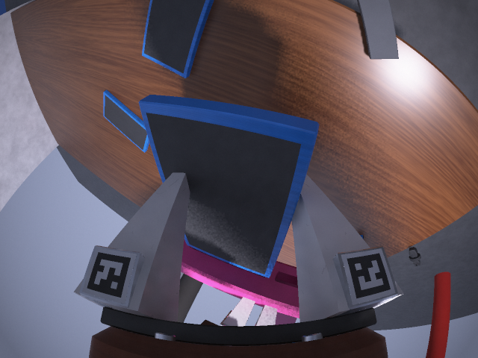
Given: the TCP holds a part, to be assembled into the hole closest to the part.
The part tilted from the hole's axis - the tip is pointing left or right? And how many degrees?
0.0°

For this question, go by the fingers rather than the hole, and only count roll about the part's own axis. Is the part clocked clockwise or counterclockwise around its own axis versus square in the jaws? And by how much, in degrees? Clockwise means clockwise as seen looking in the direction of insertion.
22.9° clockwise

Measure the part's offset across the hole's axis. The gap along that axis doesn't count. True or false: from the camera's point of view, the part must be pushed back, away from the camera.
True
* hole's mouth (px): (227, 258)
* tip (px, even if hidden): (227, 257)
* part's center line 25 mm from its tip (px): (226, 243)
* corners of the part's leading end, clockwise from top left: (191, 238), (271, 269), (268, 277), (187, 244)
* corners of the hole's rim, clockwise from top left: (193, 238), (269, 268), (265, 277), (188, 246)
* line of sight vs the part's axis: 24.1°
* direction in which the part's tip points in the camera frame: [0.00, 0.72, 0.70]
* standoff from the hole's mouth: 14.5 mm
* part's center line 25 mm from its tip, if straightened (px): (226, 243)
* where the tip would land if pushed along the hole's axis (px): (228, 264)
